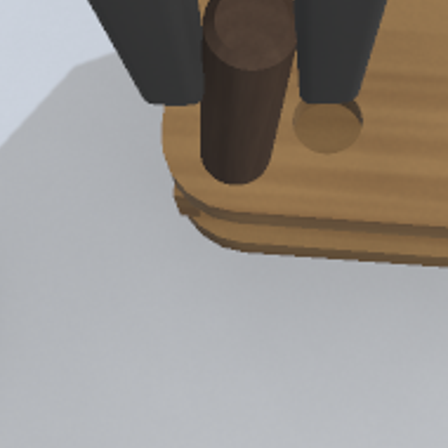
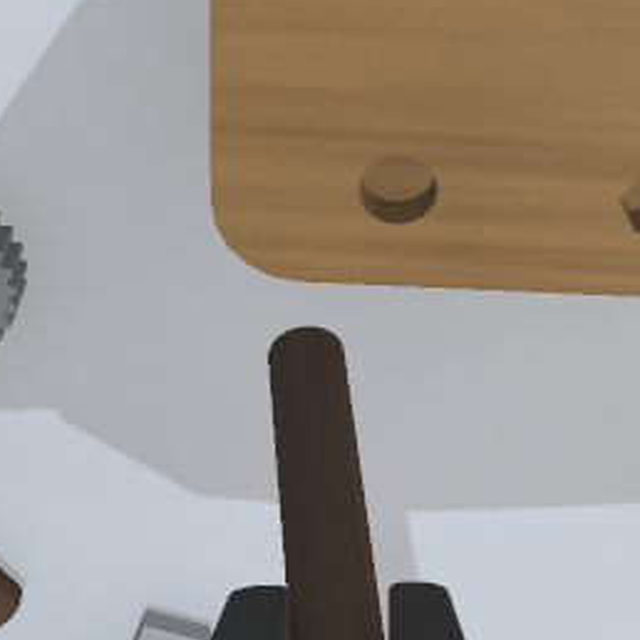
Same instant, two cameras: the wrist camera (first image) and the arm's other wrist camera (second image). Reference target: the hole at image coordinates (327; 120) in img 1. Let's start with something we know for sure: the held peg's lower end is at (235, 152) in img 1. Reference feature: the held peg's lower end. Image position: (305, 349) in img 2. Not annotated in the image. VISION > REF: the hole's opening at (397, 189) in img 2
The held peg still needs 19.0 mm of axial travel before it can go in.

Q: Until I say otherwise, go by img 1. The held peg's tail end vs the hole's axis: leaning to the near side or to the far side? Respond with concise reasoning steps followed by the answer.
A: If it were straight, the held peg would be seen about 20° from end-on
It's seen about 13° from end-on
Its tail end leans 20 - 13 = 7° to the near side, so its leading end points to the far side
Answer: near side

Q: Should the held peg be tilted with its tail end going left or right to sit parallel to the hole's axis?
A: left

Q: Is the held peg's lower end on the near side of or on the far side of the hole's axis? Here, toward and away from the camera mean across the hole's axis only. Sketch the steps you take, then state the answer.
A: Img 1: leading end at (235, 152), hole at (327, 120)
Img 2: leading end at (305, 349), hole at (397, 189)
Let g be the gap along the axis, d the offset away from img 1's camera, and s the offset to the right in img 1
s ≈ -13.1 mm
In img 1 it looks -3.6 mm out along the axis: 0.35 g + 0.93 d + 0.08 s = -3.6
In img 2 it looks 19.1 mm out along the axis: 0.49 g - 0.86 d - 0.11 s = 19.1
Solving: g = 18.8 mm, d = -9.8 mm
Answer: near side
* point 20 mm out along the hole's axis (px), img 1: (325, 68)
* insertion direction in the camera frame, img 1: [0.01, 0.36, 0.93]
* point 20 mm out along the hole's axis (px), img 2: (400, 273)
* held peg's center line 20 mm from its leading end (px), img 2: (318, 466)
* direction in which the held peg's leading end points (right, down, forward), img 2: [-0.11, -0.61, 0.79]
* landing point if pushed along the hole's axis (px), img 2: (311, 266)
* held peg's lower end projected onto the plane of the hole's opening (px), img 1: (245, 195)

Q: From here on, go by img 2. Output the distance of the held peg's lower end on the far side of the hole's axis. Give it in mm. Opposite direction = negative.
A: 11.9

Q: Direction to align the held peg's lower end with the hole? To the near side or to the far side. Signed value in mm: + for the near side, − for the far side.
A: 11.9
